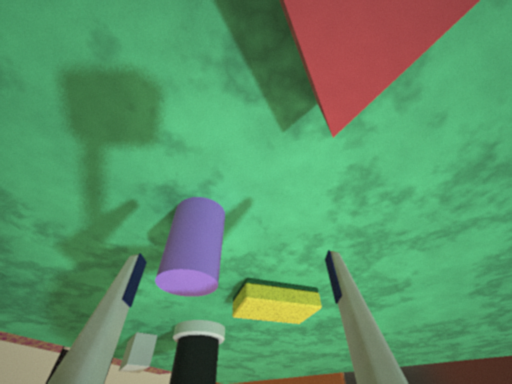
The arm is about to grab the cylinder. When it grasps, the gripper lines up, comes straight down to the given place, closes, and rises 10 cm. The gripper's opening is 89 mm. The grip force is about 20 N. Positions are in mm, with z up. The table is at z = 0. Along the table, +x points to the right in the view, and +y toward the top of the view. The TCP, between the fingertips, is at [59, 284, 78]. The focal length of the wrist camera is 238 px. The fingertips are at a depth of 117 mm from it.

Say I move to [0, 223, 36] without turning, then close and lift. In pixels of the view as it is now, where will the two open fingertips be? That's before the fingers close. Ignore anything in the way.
[112, 251] and [224, 249]

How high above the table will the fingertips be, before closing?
36 mm

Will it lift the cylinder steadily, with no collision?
Yes.
